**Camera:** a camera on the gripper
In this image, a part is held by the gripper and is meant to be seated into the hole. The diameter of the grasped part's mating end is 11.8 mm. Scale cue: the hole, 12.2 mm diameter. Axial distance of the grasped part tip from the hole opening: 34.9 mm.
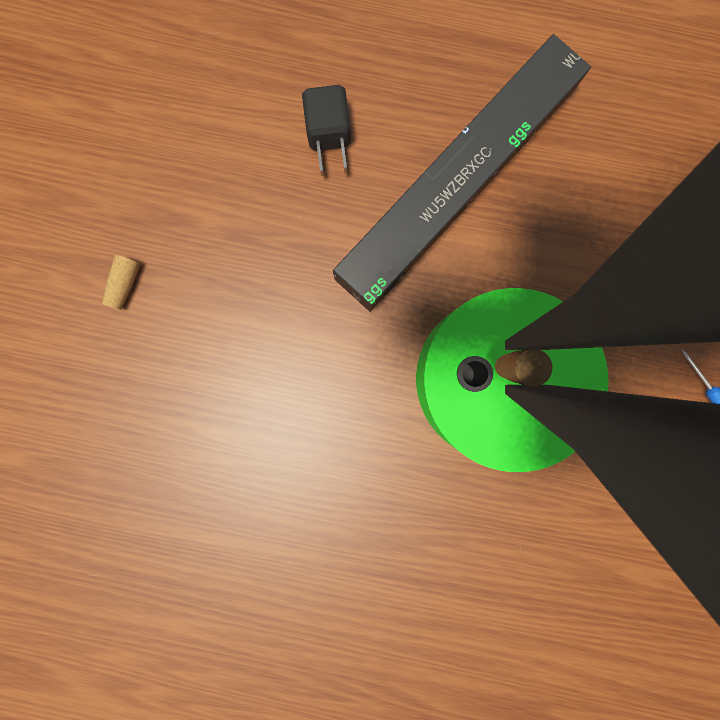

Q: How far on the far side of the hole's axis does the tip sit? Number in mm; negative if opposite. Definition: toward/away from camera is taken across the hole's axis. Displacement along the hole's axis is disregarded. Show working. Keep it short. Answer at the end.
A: Tip at [506, 366], hole at [475, 373]
Gap along the axis ≈ 34.9 mm
Pushed straight in, it lands at [481, 368]
Its miss has a component of 7.0 px away from the camera
Scale that way ≈ 2.12 px/mm
Offset = 7.0 / 2.12 = 3.3 mm
=> 3.3

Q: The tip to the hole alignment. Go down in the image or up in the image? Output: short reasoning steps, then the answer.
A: Tip at [506, 366], hole at [475, 373]
Gap along the axis ≈ 34.9 mm
Pushed straight in, it lands at [481, 368]
Its miss has a component of 4.8 px up in the image
Scale that way ≈ 2.13 px/mm
Offset = 4.8 / 2.13 = 2.3 mm
=> down

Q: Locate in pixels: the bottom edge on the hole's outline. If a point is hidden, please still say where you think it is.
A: [476, 386]

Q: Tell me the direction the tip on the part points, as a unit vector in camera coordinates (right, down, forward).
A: [0.00, 0.00, 1.00]

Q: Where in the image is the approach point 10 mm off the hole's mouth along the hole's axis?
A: [481, 373]

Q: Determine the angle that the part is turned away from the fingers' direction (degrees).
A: 0 degrees

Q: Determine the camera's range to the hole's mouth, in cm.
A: 21.4 cm

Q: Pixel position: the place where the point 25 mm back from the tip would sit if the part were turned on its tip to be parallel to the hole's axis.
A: [531, 364]
